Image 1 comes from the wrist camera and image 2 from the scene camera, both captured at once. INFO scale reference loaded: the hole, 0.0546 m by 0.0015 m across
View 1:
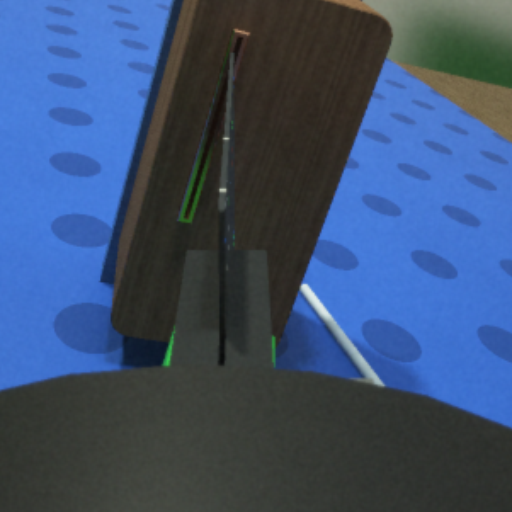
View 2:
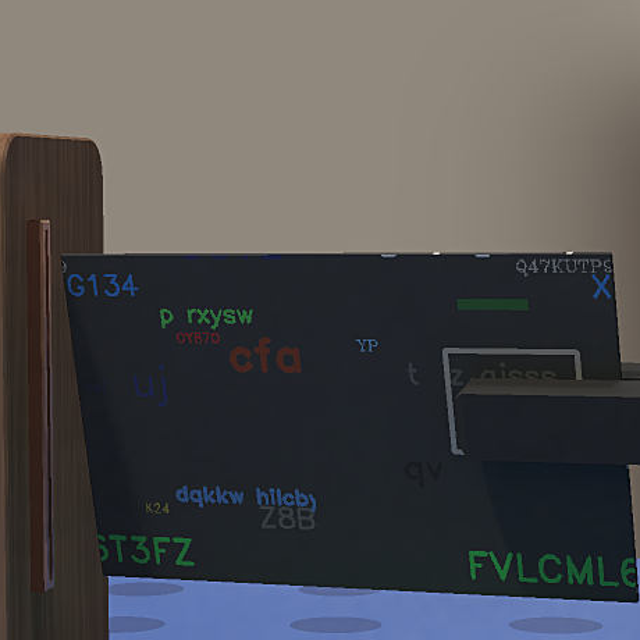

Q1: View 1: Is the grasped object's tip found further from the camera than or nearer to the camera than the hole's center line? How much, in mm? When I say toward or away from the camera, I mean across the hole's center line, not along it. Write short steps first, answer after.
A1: View 1: tip at (232, 150), hole at (211, 132)
View 2: tip at (82, 417), hole at (48, 404)
Let g be the gap along the axis, d the offset away from view 1's camera, and s the offset to the right in view 1
s ≈ 4.4 mm
In view 1 it looks 5.9 mm out along the axis: 0.39 g + 0.92 d - 0.03 s = 5.9
In view 2 it looks 5.4 mm out along the axis: 0.95 g + 0.16 d + 0.26 s = 5.4
Solving: g = 3.6 mm, d = 5.0 mm
=> further, 5.0 mm

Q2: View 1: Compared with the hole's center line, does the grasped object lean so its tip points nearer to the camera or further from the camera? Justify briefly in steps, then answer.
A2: If it were straight, the grasped object would be seen about 25° from end-on
It's seen about 22° from end-on
Its back end leans 25 - 22 = 3° nearer to the camera, so its tip points further from the camera
=> further

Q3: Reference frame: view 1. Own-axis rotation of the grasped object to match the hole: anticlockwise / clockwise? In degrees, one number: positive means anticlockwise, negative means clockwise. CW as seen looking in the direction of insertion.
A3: -16

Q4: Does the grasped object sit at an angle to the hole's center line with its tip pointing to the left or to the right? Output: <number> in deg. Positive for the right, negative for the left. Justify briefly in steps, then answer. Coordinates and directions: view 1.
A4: Tip at (232, 150)
50 mm back along its center line: (228, 247)
If it were straight, that would be at (258, 253)
The difference has a component of 27.4 px to the left
At about 5.08 px/mm, that's 27.4 / 5.08 = 5.4 mm
Its back end leans asin(5.4 / 50) = 6° that way, so its tip points to the right
=> 6

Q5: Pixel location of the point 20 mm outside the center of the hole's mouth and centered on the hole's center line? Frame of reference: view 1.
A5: (217, 163)

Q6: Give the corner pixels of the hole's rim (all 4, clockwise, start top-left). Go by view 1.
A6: (236, 39), (242, 40), (189, 216), (184, 215)

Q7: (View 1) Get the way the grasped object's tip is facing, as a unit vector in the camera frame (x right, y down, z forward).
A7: [-0.03, -0.32, 0.95]

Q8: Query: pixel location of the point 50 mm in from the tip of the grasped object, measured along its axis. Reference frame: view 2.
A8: (386, 424)

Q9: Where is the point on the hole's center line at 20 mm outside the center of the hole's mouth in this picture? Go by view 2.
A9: (172, 405)

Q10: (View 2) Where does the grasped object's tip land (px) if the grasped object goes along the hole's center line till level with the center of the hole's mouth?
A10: (60, 417)

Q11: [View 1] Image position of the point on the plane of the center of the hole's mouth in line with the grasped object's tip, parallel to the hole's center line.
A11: (231, 145)
